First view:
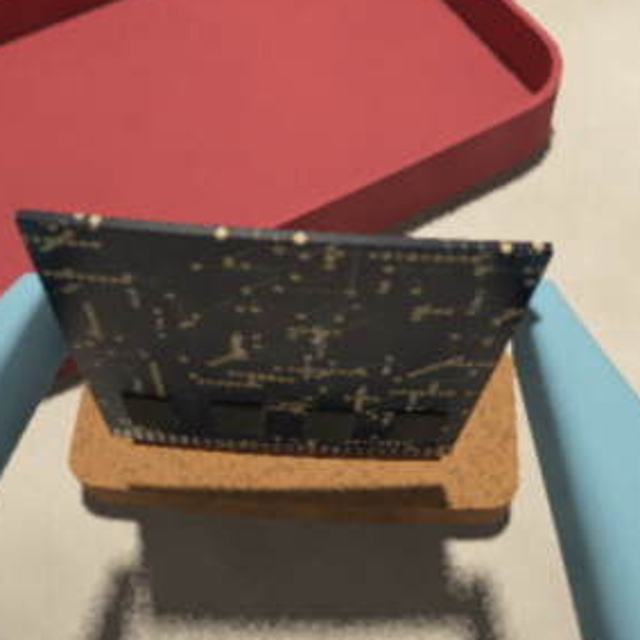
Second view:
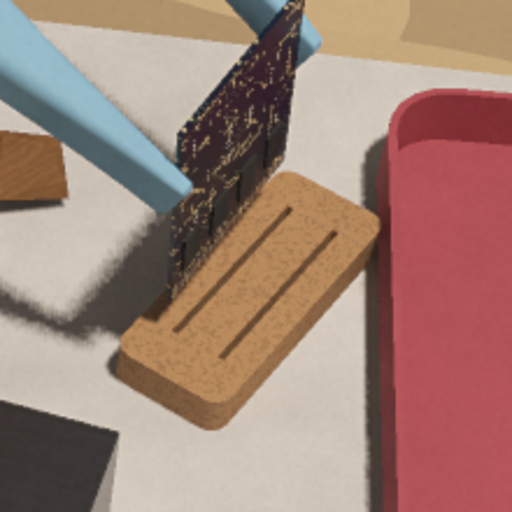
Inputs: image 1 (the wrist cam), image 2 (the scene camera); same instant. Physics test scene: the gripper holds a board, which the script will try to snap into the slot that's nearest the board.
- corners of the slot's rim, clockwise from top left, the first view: x=136, y=435, x=437, y=451, x=437, y=461, x=134, y=444
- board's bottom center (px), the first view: x=279, y=446
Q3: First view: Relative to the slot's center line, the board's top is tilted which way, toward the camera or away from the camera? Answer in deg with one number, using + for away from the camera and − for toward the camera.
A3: -2.0
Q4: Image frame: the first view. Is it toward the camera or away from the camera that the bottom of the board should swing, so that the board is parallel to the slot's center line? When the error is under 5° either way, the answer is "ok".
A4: ok
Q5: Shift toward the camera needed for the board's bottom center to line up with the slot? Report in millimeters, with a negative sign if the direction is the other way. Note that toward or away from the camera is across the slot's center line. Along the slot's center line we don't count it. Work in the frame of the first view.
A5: -4.0
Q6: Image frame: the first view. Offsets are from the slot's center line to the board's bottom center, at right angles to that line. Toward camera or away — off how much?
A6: 4.0 mm toward the camera.
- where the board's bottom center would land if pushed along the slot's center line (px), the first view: x=287, y=471
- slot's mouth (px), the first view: x=283, y=451
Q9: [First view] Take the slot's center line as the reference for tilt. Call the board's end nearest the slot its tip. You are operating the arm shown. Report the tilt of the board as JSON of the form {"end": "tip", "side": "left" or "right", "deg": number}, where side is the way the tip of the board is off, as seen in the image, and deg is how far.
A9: {"end": "tip", "side": "left", "deg": 5.4}
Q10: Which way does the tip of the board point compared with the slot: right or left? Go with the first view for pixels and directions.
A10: Left
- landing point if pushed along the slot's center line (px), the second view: x=220, y=263
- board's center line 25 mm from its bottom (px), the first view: x=279, y=392
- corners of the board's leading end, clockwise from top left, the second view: x=277, y=160, x=282, y=162, x=172, y=300, x=167, y=297
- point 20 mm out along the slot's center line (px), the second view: x=243, y=218
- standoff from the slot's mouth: 14.0 mm
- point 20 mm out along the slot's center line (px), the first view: x=272, y=413
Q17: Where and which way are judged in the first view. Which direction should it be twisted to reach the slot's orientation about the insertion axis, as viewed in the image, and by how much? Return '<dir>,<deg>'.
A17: clockwise,1.9
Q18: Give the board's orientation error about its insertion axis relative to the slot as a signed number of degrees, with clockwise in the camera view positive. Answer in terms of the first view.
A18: -1.9°
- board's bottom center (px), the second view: x=226, y=228
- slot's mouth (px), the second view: x=234, y=267
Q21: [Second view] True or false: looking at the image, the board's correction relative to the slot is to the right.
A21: True
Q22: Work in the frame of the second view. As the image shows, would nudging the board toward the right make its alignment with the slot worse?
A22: No
